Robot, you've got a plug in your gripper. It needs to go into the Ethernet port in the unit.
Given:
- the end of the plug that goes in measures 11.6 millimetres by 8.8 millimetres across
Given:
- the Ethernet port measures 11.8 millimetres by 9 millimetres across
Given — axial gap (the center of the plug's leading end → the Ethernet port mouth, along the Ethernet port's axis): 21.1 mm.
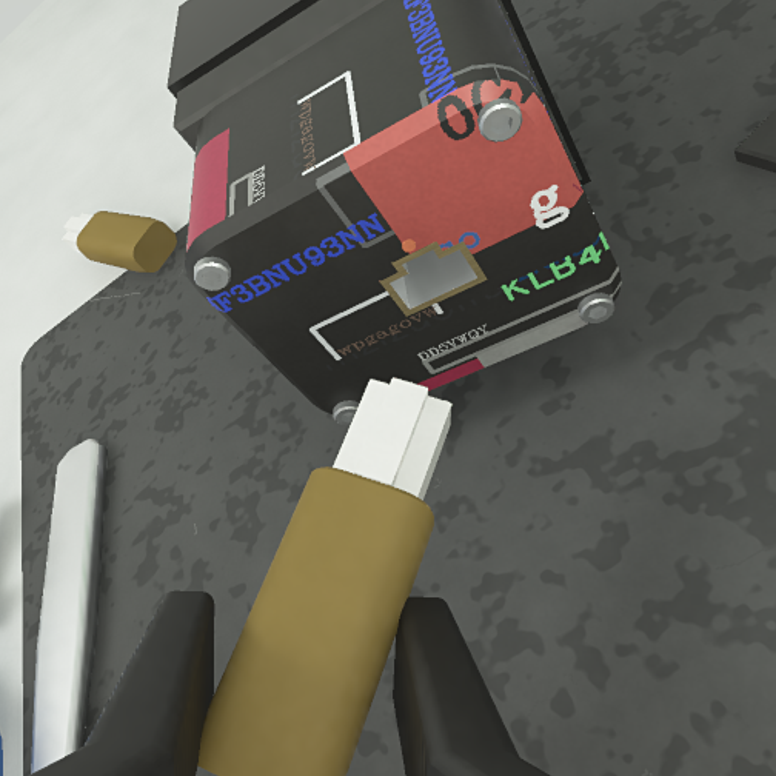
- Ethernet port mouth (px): (433, 280)
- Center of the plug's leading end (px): (411, 401)
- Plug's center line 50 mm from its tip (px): (265, 772)
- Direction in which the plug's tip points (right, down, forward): [0.38, -0.81, 0.44]
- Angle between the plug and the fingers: 54°
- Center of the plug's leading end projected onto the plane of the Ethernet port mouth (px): (394, 297)
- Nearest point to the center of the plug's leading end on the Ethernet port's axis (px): (455, 383)

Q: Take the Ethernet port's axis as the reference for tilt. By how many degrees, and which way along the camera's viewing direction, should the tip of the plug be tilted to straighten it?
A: 8° away from the camera

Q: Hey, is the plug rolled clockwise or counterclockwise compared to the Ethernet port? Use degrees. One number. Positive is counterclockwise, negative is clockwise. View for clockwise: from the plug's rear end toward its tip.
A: -28

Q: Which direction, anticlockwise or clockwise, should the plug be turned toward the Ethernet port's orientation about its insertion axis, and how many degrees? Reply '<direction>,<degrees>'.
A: anticlockwise,28

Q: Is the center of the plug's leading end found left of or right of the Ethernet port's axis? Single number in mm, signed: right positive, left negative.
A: -6.4

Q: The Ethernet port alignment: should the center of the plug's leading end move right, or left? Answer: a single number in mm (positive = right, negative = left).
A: 6.4

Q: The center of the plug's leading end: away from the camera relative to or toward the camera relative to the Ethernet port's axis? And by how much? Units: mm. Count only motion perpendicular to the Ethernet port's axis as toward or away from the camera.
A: Away, 2.0 mm

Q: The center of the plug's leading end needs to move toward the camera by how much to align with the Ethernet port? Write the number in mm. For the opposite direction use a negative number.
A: 2.0

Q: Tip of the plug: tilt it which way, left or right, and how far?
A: 27° to the left
